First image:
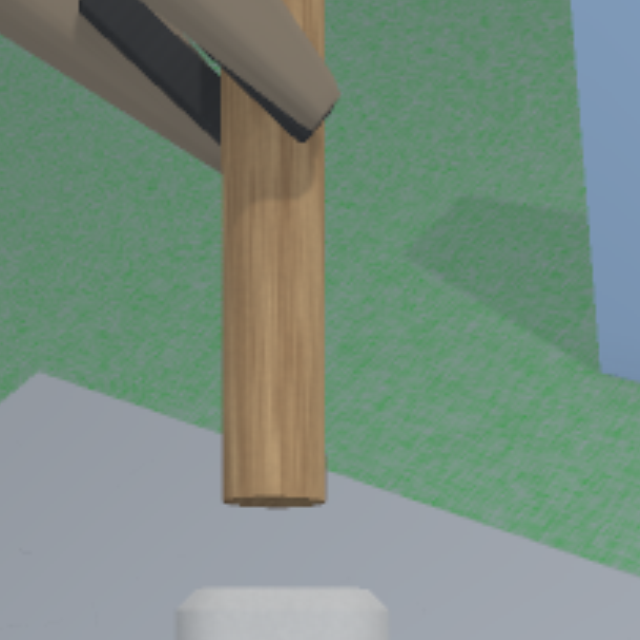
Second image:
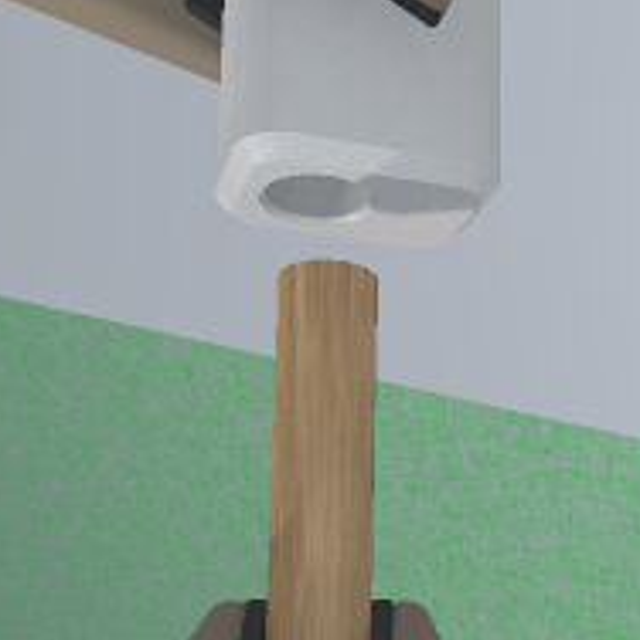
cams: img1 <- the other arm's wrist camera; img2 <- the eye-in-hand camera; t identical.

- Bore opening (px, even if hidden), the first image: [283, 590]
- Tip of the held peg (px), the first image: [274, 502]
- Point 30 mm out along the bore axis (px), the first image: [282, 319]
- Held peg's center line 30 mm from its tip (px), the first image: [273, 232]
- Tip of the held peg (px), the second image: [328, 278]
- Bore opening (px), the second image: [317, 201]
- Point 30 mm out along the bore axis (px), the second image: [309, 446]
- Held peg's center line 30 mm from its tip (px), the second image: [321, 530]
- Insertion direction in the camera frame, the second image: [0.02, -0.98, 0.18]
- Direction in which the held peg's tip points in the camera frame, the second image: [0.02, -0.98, 0.18]
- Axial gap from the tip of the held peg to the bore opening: 10 mm
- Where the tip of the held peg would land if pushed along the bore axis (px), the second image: [330, 198]
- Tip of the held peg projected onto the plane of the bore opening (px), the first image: [274, 591]
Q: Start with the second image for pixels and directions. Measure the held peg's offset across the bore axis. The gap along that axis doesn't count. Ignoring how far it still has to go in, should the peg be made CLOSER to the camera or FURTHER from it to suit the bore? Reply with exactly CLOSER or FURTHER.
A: FURTHER
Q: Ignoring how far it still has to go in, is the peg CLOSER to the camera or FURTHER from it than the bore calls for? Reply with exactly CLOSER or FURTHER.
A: CLOSER
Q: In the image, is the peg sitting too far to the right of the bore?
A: Yes
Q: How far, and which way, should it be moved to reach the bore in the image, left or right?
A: 2 mm left
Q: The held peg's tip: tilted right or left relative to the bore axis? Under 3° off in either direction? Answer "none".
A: none
